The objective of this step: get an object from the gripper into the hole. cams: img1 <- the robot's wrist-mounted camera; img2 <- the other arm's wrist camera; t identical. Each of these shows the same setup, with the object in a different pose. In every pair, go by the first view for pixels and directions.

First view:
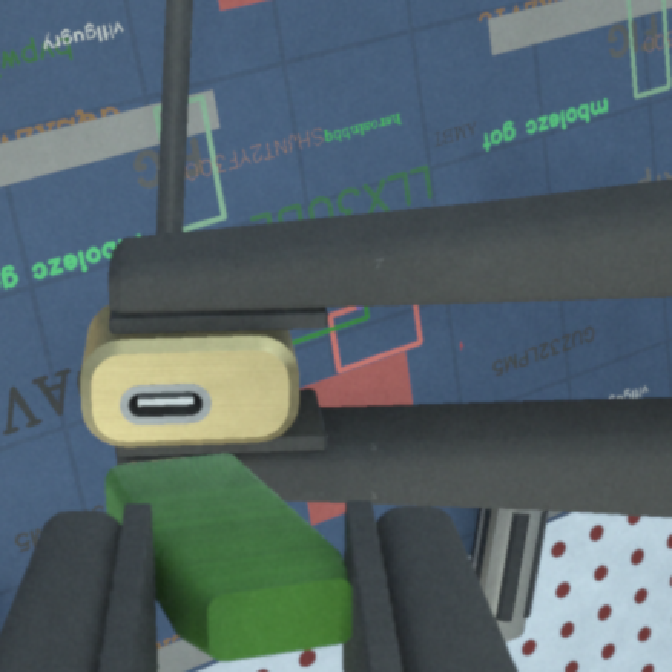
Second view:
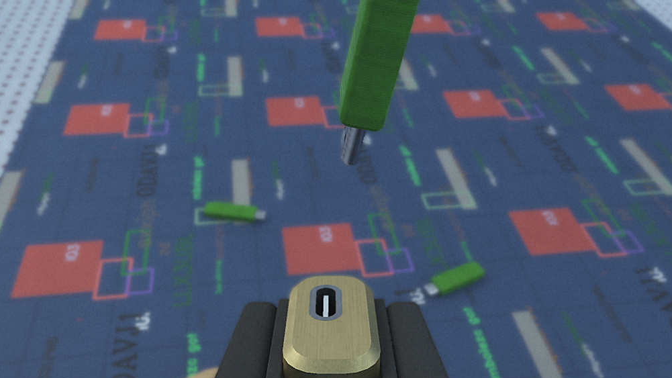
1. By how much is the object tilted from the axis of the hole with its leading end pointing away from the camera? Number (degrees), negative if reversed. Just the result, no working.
+13

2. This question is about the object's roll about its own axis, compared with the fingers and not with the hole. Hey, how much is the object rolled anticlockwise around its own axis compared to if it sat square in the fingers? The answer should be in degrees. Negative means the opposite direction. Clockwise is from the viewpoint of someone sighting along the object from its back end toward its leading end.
+2

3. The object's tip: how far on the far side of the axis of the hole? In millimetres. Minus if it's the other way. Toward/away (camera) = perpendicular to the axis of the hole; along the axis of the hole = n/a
-3

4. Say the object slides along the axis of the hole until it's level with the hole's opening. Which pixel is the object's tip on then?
(160, 378)

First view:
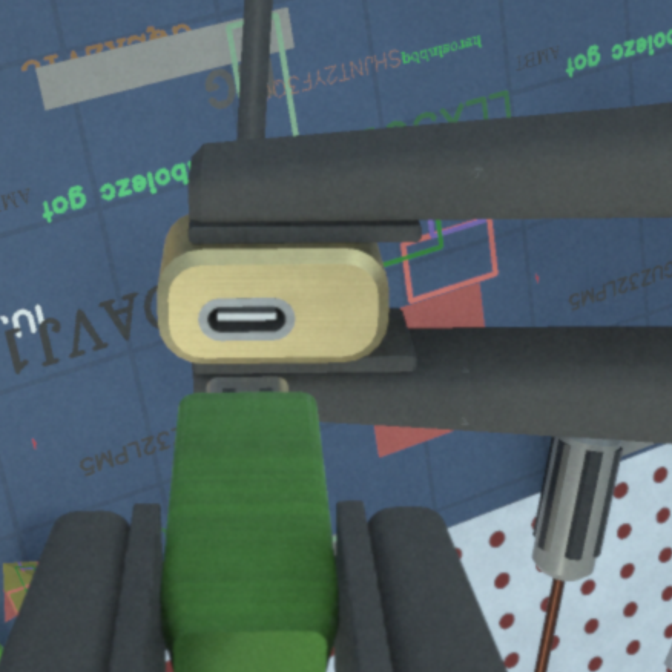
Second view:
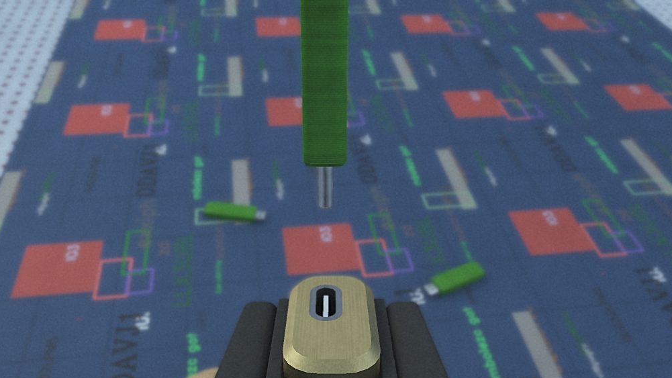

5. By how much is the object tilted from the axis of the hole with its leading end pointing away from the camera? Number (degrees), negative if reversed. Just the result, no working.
0

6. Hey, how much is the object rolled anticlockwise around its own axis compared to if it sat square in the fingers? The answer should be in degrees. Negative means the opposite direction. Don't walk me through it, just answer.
0

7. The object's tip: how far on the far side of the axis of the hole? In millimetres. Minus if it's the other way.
0

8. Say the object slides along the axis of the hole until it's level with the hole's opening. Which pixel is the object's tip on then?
(246, 319)

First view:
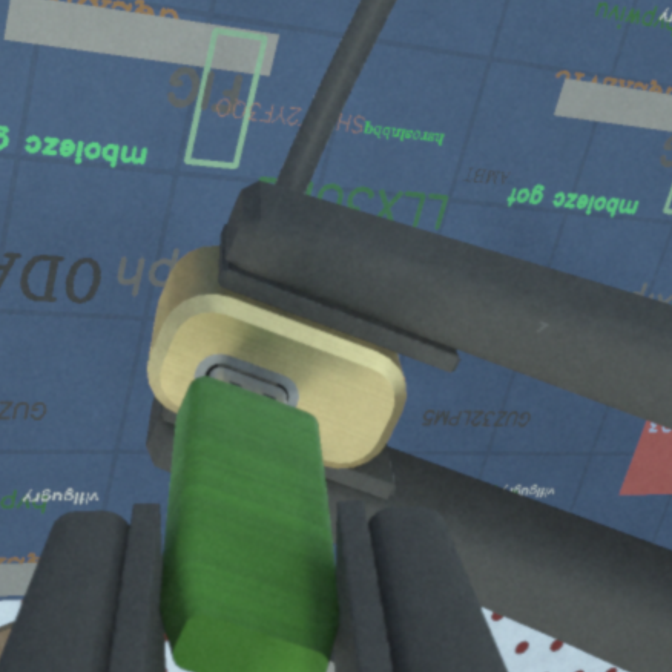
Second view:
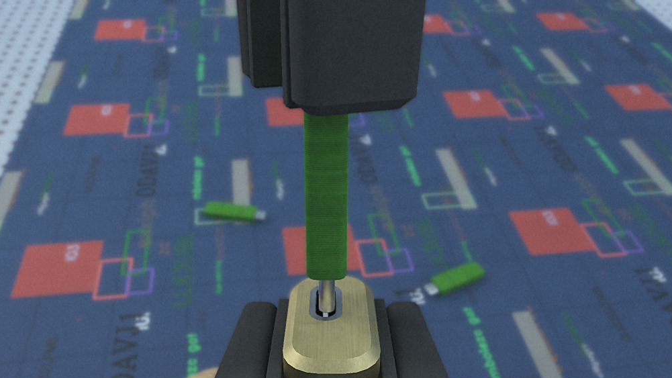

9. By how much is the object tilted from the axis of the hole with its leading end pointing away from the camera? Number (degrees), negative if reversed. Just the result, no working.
0

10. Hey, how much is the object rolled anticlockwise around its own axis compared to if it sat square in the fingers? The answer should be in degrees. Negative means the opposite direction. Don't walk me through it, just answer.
-22

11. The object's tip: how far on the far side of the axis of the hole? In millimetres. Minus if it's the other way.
0

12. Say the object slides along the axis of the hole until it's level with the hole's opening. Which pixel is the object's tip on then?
(247, 385)

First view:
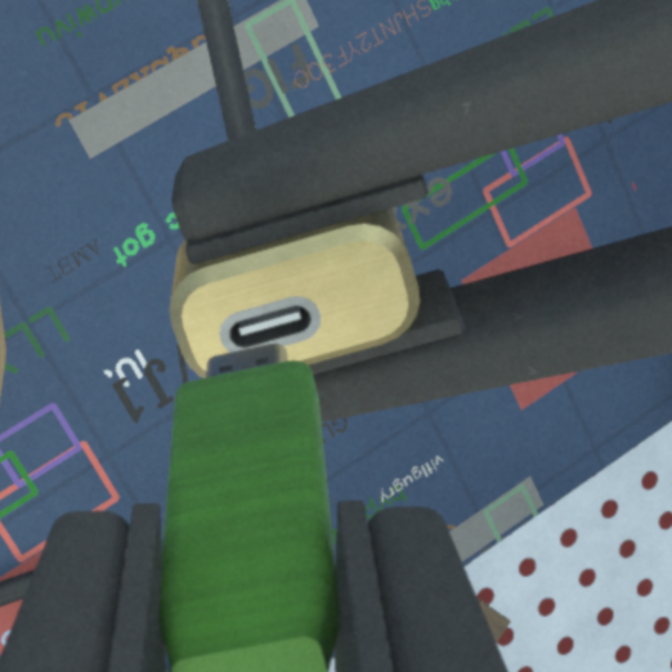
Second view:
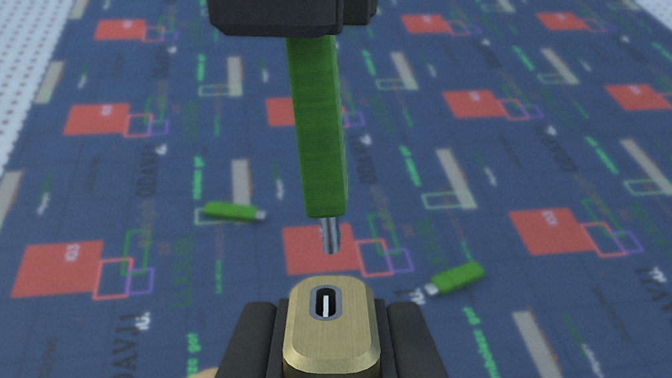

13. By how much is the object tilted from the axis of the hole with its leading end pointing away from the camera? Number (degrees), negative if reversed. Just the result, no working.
-6

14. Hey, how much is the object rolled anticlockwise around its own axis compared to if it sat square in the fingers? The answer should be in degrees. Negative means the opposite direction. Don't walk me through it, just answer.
+13

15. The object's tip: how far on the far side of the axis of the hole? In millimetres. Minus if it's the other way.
0

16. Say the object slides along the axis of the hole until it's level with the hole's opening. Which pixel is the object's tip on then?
(246, 323)
